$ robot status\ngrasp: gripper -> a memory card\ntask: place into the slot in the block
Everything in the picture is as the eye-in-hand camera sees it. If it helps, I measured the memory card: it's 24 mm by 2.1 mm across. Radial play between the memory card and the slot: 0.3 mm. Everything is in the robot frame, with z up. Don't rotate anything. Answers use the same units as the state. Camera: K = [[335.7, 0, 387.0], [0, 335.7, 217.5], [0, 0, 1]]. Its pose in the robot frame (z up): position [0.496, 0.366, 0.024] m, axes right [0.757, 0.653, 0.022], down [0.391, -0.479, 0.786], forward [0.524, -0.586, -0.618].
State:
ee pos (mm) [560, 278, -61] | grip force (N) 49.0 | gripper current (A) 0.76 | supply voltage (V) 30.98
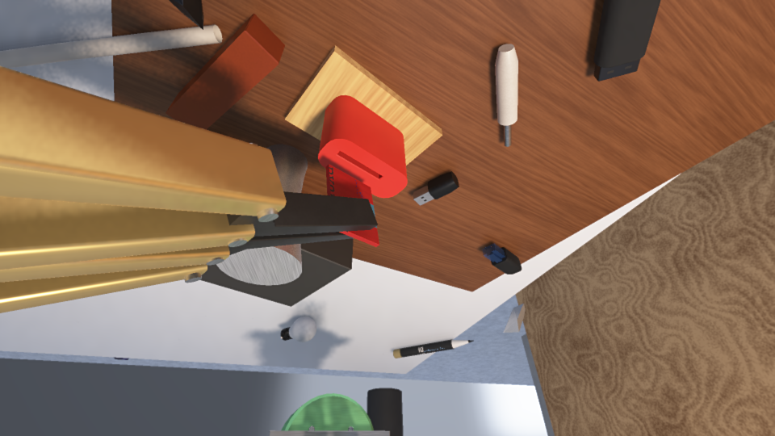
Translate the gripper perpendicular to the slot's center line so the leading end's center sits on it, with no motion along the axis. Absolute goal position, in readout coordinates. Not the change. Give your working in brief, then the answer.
Now at [560, 278, -61]
Move by [5, 2, 0]
x: 560 + 5 = 565
y: 278 + 2 = 280
z: -61 + 0 = -61
Answer: [565, 280, -61]
